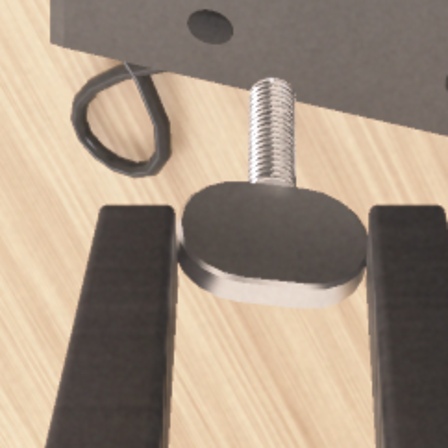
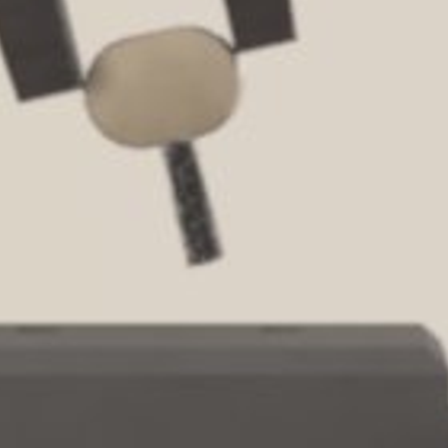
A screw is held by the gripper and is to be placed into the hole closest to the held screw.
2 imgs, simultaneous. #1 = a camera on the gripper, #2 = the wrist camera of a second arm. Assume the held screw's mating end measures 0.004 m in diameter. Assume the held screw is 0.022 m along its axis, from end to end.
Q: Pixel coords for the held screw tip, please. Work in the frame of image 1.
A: (272, 93)
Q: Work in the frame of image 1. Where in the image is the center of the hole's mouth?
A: (210, 27)
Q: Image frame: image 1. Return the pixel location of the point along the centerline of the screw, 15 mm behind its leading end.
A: (272, 222)
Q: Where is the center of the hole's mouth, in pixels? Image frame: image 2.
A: (281, 329)
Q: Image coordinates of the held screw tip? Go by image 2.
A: (205, 261)
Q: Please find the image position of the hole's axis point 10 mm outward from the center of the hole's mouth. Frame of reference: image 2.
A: (281, 225)
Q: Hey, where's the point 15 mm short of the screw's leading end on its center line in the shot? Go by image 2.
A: (169, 108)
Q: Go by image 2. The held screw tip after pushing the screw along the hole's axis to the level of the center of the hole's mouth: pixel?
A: (205, 329)
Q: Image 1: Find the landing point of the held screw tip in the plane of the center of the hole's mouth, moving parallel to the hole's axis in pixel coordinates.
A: (288, 40)
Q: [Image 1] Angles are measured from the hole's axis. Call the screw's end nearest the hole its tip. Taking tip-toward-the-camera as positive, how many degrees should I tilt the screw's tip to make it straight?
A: 8 degrees
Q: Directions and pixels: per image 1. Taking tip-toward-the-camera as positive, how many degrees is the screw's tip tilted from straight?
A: -8 degrees
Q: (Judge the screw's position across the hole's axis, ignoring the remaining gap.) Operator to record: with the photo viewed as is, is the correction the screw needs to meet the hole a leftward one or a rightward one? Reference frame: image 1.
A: Leftward
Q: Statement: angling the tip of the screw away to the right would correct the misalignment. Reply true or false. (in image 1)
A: true
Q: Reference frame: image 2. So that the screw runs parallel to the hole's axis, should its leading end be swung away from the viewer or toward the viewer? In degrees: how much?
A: toward, 5°
